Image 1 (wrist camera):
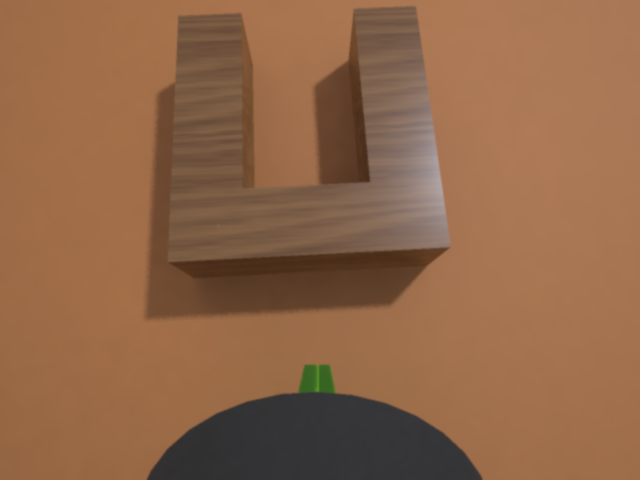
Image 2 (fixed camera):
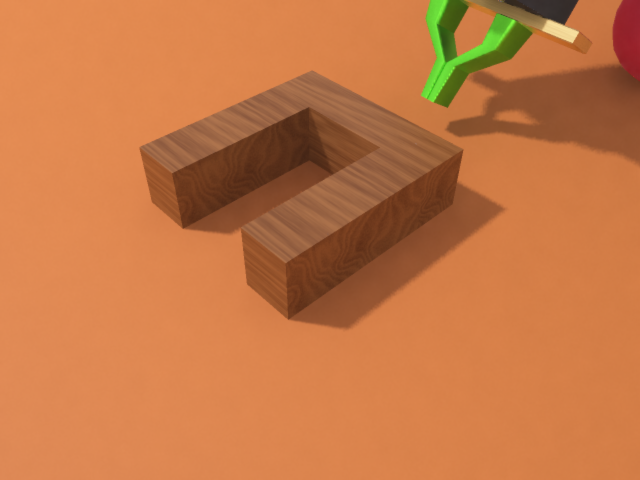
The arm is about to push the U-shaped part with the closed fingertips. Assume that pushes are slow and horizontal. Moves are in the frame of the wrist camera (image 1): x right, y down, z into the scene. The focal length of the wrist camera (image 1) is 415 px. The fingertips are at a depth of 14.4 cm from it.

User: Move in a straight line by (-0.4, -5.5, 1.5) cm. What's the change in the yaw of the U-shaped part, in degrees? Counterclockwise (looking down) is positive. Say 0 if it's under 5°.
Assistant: 0

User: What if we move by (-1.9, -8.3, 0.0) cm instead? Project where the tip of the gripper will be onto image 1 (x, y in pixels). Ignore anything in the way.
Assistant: (260, 144)

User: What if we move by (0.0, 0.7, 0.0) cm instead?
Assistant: (317, 405)

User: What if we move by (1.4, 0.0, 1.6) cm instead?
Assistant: (352, 369)

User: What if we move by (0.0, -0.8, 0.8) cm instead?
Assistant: (317, 354)

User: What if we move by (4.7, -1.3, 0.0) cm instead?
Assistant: (454, 345)
